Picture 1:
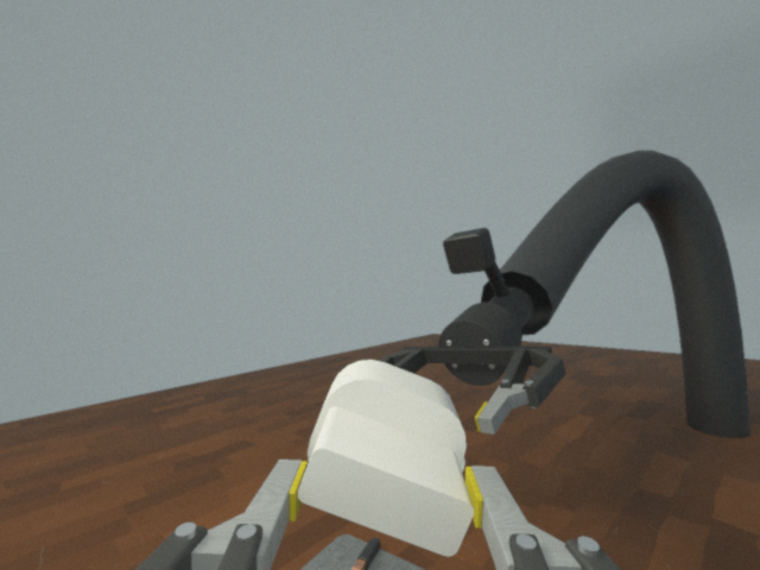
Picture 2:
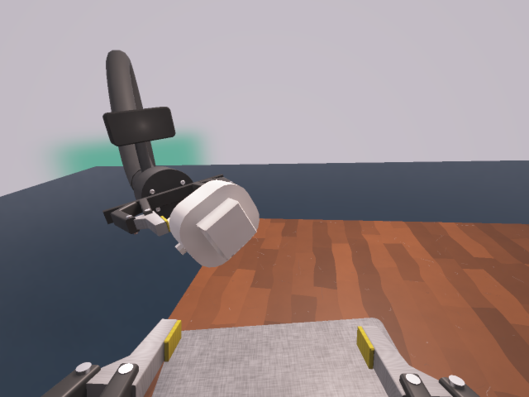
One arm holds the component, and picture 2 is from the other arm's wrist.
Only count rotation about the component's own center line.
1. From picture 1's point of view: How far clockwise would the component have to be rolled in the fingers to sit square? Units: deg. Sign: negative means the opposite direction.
-20
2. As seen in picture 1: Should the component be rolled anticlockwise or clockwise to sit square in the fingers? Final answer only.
anticlockwise
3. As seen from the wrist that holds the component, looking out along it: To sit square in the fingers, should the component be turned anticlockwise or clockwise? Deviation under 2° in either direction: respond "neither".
anticlockwise
